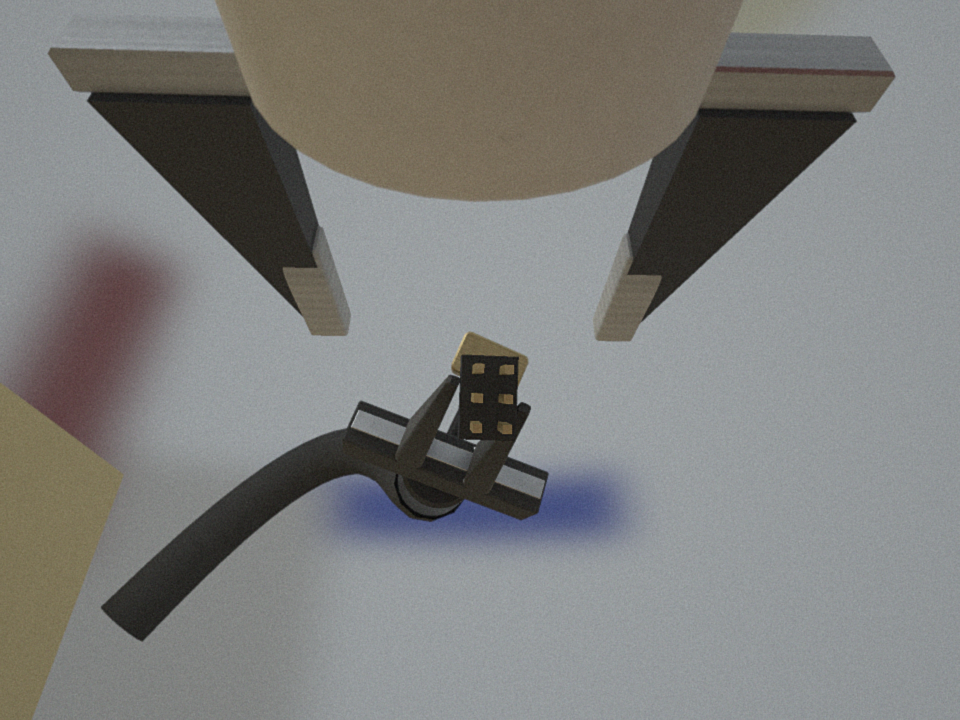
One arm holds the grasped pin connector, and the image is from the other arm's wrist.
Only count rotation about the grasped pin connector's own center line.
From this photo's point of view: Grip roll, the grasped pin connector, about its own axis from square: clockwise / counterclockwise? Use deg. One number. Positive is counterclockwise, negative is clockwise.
19
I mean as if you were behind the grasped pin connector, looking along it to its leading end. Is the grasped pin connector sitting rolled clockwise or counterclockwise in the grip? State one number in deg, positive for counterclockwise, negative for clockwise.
-19
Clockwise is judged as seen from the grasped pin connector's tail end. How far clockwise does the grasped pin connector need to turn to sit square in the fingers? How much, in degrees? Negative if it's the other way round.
-19
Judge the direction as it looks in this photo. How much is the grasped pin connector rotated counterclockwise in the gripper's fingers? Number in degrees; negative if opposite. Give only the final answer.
19
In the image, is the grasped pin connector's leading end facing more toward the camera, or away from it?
toward
